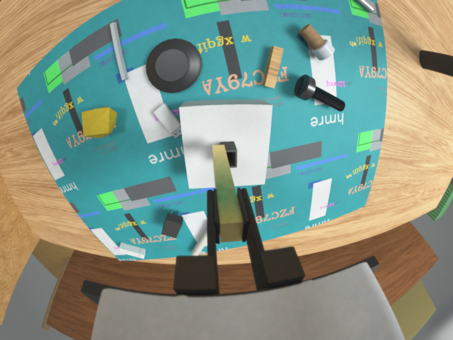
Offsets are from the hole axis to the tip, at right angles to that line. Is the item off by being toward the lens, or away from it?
Toward the lens, 10.1 mm.

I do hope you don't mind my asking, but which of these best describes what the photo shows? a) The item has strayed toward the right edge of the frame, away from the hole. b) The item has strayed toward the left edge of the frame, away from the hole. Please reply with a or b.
b

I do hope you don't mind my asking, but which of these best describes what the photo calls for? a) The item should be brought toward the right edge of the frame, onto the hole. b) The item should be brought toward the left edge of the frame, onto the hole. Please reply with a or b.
a
